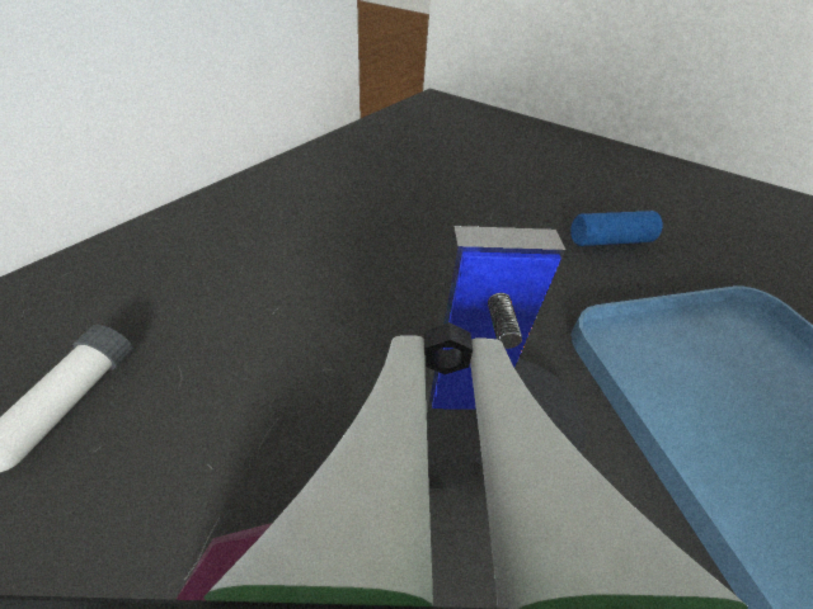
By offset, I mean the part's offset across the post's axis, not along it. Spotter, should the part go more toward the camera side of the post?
No
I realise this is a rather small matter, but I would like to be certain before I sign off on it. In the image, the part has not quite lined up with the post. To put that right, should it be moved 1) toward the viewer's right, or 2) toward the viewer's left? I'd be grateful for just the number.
1
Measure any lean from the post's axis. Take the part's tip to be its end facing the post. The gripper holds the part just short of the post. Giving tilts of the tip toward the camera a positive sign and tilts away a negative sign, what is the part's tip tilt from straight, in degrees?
-4°
